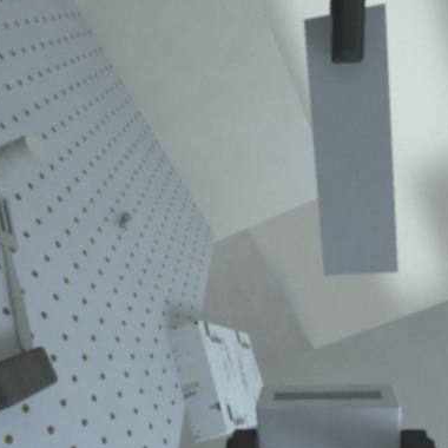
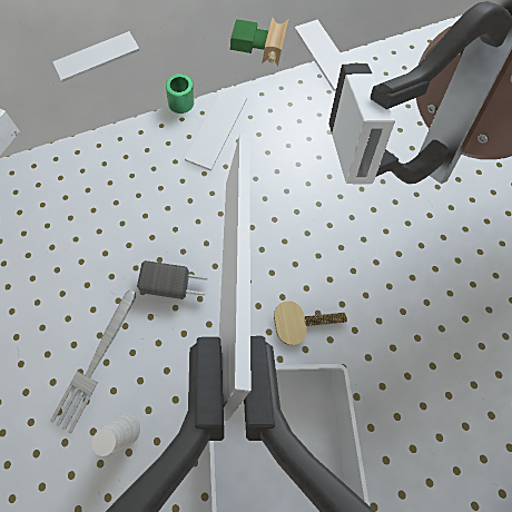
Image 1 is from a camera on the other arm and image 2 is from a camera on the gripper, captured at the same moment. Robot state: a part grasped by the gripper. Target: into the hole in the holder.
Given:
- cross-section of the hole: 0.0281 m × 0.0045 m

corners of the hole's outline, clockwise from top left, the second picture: [371, 129], [382, 128], [366, 178], [356, 178]
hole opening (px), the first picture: [326, 394]
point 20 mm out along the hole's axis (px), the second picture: [380, 187]
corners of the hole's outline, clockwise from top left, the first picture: [274, 391], [379, 390], [382, 398], [272, 399]

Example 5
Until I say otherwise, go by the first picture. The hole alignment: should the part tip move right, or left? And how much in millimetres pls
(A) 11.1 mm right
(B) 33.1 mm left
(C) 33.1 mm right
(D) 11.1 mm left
D
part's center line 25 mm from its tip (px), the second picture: [235, 209]
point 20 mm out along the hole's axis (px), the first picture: [324, 322]

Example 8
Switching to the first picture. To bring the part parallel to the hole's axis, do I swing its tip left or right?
left

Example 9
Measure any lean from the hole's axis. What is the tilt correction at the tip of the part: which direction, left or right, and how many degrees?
Left, 3°

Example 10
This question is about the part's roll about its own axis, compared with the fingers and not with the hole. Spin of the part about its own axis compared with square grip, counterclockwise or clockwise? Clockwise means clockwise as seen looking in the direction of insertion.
clockwise

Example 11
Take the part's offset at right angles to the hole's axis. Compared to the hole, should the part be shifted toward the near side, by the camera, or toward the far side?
Toward the near side, 59.0 mm.

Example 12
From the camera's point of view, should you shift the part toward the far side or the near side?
The near side
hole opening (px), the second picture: [368, 154]
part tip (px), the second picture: [237, 160]
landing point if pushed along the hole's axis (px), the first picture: [361, 323]
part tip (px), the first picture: [360, 273]

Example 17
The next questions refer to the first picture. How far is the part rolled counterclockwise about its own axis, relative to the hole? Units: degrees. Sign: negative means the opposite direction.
-10
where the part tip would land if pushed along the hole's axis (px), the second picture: [236, 129]

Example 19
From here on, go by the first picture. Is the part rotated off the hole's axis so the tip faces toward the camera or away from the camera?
toward

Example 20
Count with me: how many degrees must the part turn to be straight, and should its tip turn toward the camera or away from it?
2 degrees, away from the camera.
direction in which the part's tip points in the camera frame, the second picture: [0.09, -0.74, 0.66]
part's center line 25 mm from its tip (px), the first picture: [356, 206]

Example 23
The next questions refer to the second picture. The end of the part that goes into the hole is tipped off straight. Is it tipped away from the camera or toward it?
toward

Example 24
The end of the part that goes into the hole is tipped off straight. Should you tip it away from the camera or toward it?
away

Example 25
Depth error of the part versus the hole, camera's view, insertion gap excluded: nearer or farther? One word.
nearer

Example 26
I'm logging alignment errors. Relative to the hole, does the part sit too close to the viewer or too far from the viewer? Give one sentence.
It sits too close to the viewer.
